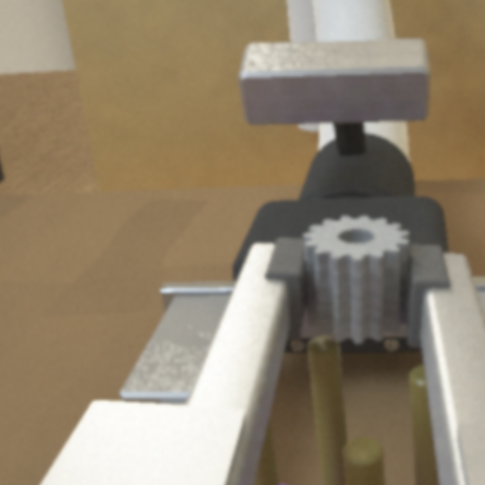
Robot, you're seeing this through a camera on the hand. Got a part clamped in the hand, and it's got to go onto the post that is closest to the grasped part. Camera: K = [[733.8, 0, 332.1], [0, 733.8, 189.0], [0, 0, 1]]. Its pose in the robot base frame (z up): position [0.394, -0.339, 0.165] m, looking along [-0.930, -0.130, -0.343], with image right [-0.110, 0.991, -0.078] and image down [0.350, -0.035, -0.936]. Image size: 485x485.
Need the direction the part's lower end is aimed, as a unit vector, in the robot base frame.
[0.00, -0.05, -1.00]

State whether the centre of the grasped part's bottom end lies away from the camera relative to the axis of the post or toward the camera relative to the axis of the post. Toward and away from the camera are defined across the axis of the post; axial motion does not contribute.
Away

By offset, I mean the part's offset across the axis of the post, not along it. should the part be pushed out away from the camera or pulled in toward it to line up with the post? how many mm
pulled in toward the camera, 2.7 mm

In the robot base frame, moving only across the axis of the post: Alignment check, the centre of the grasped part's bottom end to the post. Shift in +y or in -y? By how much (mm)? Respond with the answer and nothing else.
-y, 7.4 mm
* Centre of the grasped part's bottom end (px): (357, 315)
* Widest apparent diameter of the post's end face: 27 px
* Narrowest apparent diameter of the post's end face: 14 px
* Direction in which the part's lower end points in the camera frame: [0.02, 0.94, 0.34]
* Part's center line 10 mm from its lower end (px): (356, 274)

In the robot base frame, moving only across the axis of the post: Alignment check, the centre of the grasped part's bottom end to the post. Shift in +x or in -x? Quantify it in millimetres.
+x, 3.8 mm
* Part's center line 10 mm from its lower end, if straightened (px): (354, 274)
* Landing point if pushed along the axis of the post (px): (358, 333)
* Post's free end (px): (323, 342)

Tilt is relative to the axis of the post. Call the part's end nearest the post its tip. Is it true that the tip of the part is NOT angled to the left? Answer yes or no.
no

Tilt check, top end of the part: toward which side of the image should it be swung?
Left

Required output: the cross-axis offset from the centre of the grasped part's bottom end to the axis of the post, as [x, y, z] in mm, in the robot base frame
[3.8, -7.4, 0.0]
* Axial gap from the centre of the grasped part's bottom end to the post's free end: 4.4 mm
